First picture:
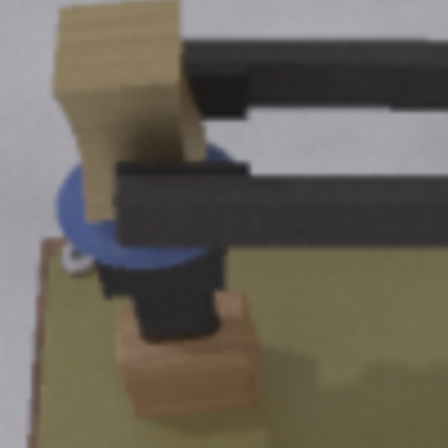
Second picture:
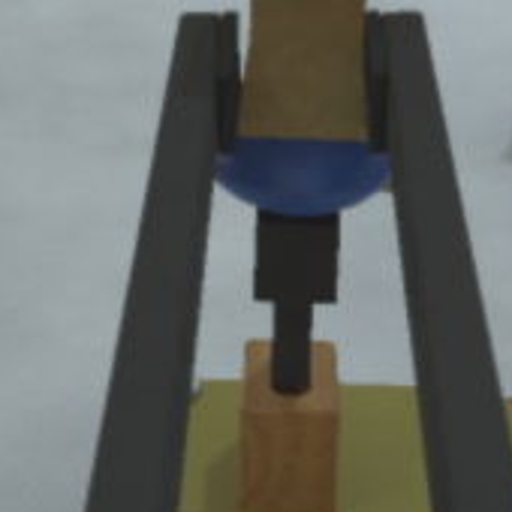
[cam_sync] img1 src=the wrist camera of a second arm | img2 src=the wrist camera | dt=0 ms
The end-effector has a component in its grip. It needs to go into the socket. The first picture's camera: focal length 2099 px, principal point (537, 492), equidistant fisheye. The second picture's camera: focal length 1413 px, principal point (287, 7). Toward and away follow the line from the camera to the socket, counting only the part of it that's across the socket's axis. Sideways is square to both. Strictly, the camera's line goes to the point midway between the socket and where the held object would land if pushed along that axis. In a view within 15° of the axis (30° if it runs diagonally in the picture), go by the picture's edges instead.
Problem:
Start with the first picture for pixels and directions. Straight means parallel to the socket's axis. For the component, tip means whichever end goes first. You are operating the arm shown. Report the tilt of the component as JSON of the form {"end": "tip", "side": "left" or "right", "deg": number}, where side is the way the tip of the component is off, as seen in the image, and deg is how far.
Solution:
{"end": "tip", "side": "left", "deg": 4.0}
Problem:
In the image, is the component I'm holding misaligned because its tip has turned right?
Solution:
No
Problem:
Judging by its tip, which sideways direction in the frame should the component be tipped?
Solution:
Right
